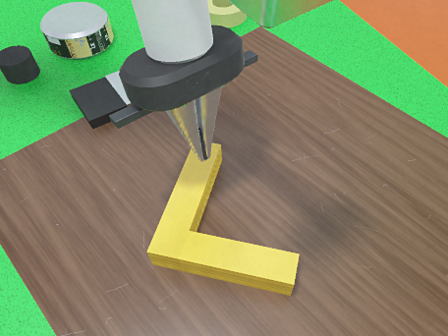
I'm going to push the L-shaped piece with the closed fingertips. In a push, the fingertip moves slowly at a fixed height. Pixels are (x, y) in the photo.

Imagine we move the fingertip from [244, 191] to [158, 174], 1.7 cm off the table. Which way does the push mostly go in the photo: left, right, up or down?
left

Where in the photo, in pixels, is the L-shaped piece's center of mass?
[208, 225]

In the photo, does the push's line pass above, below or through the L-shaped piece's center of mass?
Above it

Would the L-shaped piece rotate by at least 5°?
Yes.
